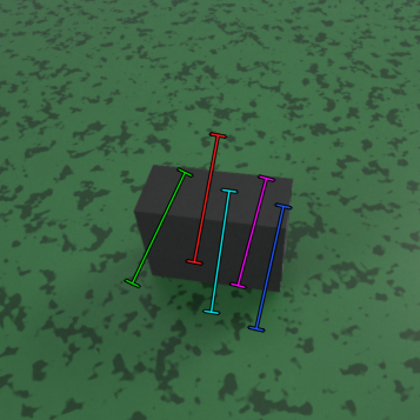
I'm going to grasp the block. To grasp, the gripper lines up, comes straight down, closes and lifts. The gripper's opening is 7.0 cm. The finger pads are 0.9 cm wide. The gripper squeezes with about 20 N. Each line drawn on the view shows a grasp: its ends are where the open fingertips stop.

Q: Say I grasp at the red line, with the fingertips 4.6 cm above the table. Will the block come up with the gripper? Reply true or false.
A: false
